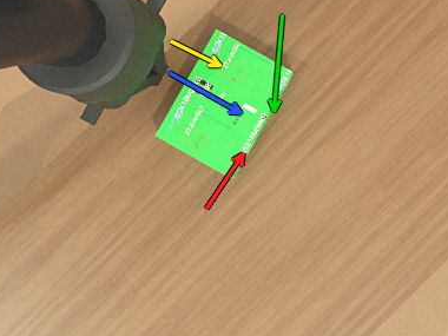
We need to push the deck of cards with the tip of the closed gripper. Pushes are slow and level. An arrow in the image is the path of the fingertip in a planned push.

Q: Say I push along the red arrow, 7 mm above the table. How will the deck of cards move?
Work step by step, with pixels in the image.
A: The push goes from (207, 207) to (242, 154).
In the image, it goes mostly up.
The center of mass is at (225, 104).
The push's line passes right of the center of mass.
Pushing up, right of the center of mass, turns it counterclockwise.
Answer: It slides, and turns counterclockwise by about 15° (seen from above).
